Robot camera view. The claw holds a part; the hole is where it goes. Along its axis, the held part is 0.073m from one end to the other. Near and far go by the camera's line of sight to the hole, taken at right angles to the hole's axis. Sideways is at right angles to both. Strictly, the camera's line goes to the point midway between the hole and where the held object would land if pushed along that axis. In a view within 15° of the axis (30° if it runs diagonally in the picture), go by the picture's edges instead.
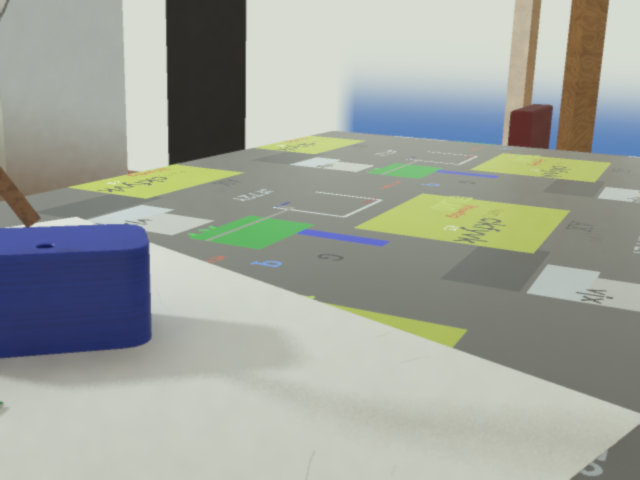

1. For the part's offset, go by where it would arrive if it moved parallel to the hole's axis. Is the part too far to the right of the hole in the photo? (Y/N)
N
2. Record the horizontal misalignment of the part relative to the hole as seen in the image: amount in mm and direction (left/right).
3.9 mm left
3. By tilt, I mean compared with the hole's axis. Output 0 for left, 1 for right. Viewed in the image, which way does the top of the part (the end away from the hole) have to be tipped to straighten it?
1
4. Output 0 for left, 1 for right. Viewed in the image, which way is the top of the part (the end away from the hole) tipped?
0
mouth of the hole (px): [45, 246]
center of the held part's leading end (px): [33, 222]
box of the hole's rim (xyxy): [35, 243, 54, 248]
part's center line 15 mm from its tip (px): [10, 192]
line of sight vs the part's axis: 83°
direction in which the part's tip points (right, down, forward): [0.50, 0.80, 0.34]
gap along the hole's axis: 10.0 mm
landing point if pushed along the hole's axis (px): [35, 246]
